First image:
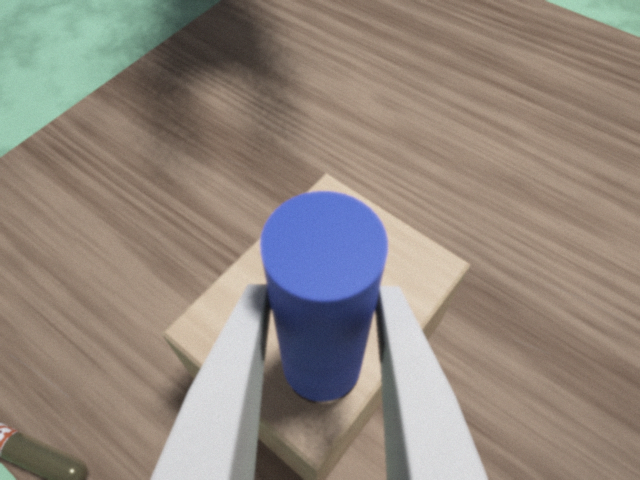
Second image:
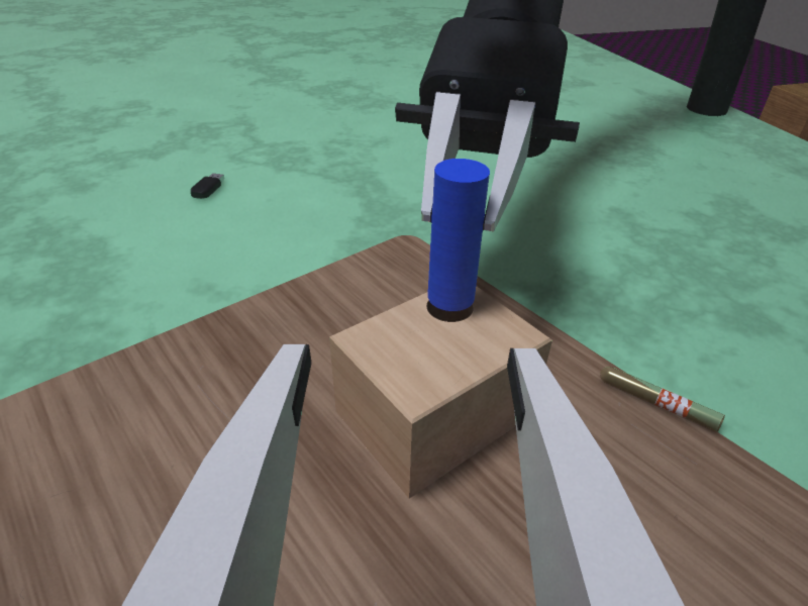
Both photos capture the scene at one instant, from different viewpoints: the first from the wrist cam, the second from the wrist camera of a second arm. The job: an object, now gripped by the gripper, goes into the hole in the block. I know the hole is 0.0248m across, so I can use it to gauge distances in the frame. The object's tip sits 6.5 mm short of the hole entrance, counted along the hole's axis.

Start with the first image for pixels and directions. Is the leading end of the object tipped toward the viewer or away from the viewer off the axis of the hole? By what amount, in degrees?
0.0 deg

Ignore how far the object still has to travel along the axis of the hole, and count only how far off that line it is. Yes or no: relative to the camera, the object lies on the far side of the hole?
No

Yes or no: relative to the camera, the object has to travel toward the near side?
No
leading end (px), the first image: [322, 361]
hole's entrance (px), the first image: [322, 365]
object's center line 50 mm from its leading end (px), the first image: [323, 290]
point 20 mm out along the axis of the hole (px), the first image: [322, 343]
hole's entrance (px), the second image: [449, 307]
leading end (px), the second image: [451, 296]
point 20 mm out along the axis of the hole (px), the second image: [452, 276]
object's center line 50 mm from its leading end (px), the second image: [458, 211]
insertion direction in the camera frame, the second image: [-0.02, 0.79, 0.62]
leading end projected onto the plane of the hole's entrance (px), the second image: [450, 305]
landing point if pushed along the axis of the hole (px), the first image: [322, 367]

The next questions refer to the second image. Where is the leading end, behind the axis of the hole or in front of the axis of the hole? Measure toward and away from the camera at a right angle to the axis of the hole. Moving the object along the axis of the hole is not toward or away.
behind
